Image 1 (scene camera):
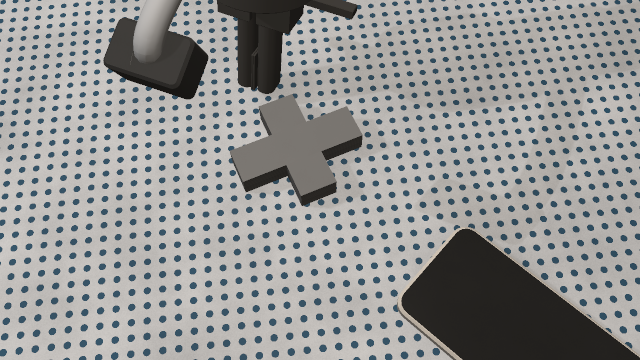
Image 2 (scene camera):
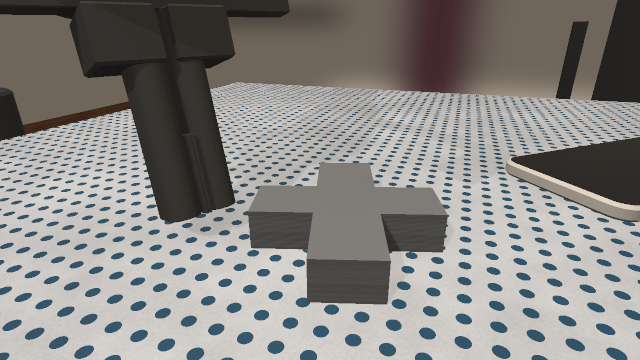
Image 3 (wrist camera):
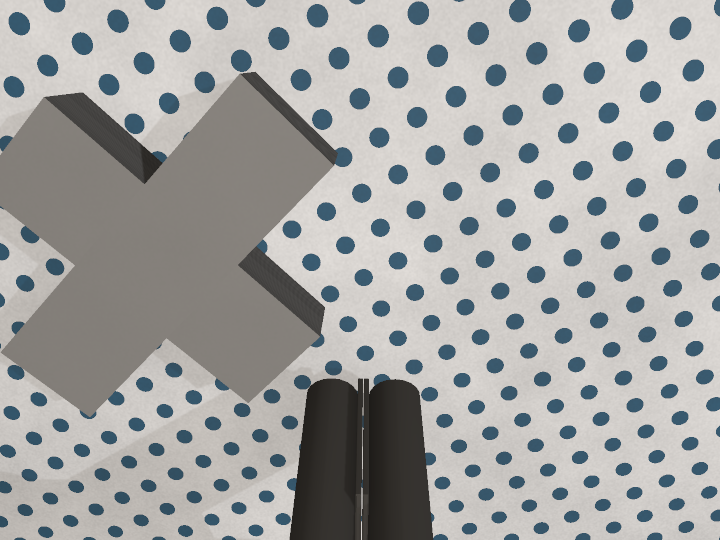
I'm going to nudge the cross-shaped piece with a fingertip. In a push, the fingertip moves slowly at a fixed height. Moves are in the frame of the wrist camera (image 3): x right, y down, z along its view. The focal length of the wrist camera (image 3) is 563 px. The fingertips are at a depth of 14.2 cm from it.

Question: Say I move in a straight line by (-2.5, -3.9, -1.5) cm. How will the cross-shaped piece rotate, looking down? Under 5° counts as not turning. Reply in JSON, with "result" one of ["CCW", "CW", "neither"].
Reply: {"result": "CCW"}

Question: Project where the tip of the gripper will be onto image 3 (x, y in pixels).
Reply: (253, 248)

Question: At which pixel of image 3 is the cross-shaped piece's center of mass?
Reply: (168, 253)

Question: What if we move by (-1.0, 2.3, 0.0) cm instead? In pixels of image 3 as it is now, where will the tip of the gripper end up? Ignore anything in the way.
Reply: (323, 497)

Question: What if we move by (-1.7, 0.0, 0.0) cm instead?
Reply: (293, 407)
